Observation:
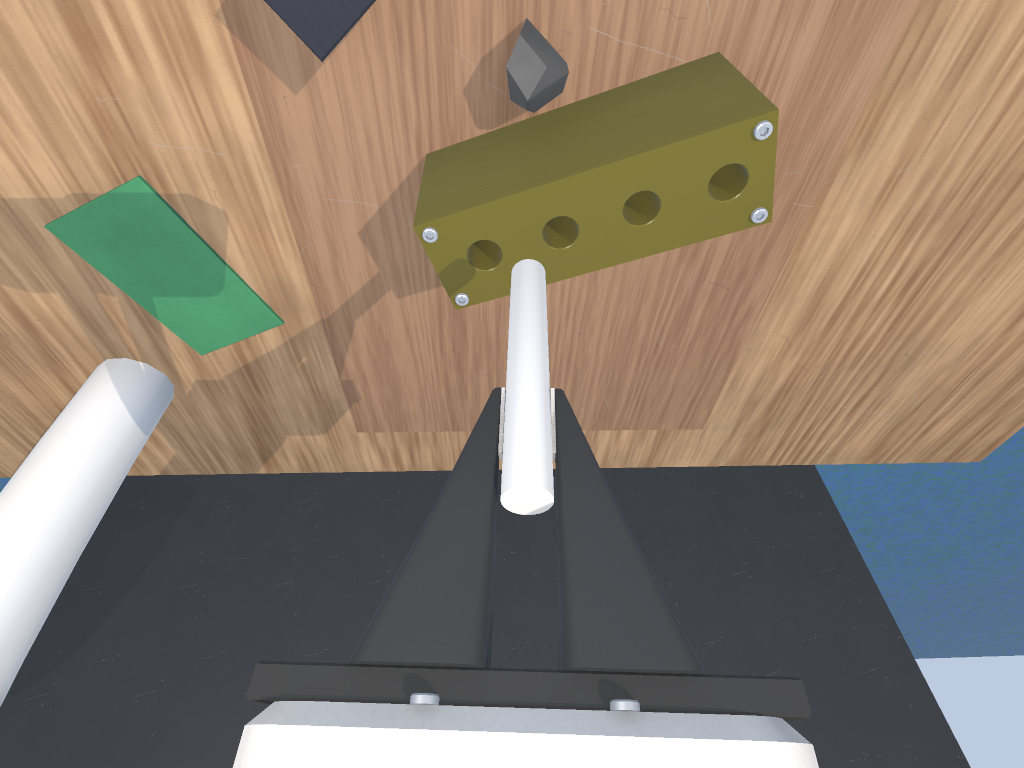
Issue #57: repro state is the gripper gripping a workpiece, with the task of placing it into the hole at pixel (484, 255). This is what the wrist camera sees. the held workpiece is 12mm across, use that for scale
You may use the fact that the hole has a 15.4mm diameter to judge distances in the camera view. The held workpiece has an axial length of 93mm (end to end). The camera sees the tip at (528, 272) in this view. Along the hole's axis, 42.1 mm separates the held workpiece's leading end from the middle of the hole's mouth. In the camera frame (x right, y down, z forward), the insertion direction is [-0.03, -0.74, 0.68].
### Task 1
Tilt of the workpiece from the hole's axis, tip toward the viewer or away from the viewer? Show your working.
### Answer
If it were straight, the workpiece would be seen about 35° from end-on
It's seen about 32° from end-on
Its rear end leans 35 - 32 = 3° toward the viewer, so its tip points away from the viewer
Answer: Away

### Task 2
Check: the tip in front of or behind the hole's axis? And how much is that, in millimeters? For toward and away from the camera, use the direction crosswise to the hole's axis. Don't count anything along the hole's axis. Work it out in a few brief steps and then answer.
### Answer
Tip at (528, 272), hole at (484, 255)
Gap along the axis ≈ 42.1 mm
Pushed straight in, it lands at (522, 212)
Its miss has a component of 42.1 px toward the viewer
Scale that way ≈ 2.1 px/mm
Offset = 42.1 / 2.1 = 20.0 mm
Answer: 20.0 mm in front
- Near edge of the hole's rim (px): (483, 240)
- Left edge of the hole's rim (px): (467, 256)
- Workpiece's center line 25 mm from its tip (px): (528, 315)
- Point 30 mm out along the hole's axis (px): (484, 298)
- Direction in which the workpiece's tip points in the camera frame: [0.03, -0.70, 0.71]
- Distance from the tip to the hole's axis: 26.2 mm
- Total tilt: 4°
